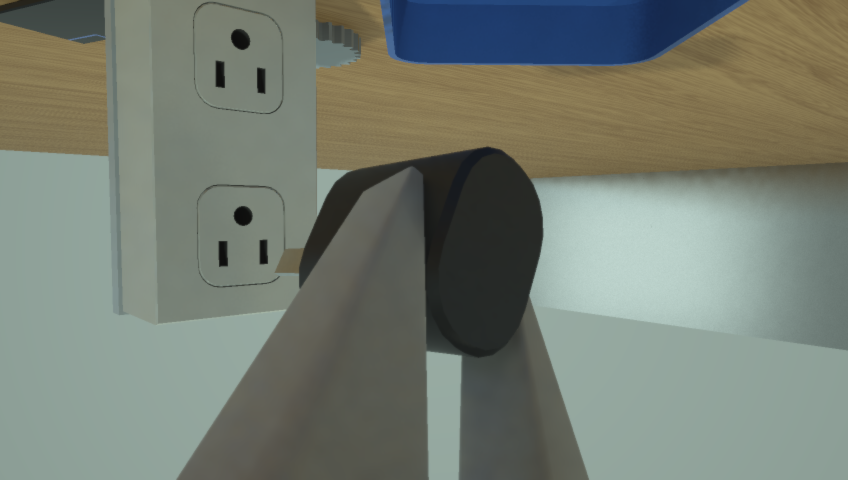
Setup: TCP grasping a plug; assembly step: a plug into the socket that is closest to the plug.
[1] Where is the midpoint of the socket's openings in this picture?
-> [243, 235]
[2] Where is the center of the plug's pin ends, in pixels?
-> [309, 255]
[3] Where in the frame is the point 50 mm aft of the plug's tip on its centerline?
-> [469, 251]
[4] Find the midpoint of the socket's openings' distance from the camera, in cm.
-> 19.0 cm
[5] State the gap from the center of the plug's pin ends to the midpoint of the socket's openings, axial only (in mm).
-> 42.9 mm
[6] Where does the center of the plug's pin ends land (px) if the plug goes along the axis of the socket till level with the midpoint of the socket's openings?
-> [234, 247]
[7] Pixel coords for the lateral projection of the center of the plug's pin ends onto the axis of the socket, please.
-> [319, 240]
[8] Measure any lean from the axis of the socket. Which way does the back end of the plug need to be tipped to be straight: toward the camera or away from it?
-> The back end needs to be tipped toward the camera.
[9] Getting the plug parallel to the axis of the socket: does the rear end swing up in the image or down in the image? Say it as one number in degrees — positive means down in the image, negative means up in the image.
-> 4
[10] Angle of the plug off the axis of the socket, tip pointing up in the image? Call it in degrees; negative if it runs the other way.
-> -4
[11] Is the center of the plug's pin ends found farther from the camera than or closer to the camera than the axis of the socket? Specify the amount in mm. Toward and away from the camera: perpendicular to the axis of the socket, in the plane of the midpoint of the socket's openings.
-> closer, 2.4 mm
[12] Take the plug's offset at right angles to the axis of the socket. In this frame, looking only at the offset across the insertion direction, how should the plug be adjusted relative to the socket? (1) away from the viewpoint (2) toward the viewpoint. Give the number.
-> 1
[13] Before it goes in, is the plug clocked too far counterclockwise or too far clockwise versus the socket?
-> clockwise
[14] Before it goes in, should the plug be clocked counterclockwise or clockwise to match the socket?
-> counterclockwise
